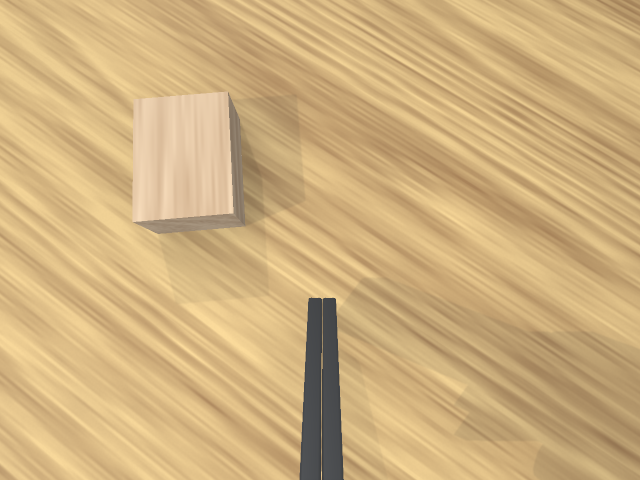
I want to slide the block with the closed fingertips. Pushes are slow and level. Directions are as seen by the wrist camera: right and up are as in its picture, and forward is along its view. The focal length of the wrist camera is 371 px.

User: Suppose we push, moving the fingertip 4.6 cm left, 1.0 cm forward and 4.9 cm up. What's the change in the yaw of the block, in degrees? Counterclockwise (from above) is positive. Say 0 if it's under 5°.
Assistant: 0
